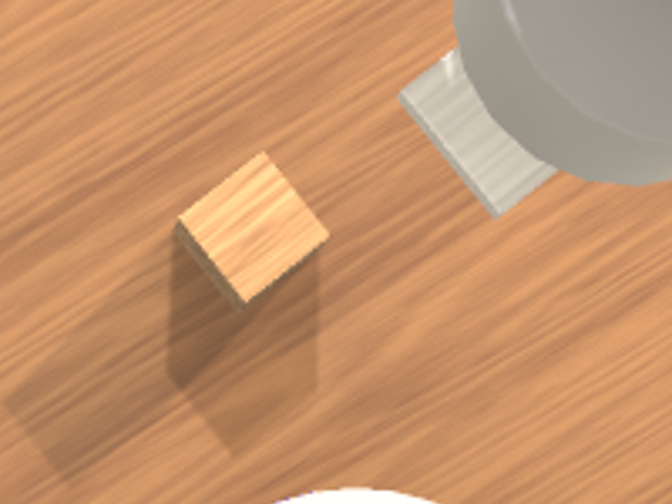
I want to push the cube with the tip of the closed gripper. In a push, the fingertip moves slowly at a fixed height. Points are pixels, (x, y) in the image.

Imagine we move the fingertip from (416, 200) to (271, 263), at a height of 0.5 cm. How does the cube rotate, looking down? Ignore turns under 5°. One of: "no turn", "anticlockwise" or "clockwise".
clockwise
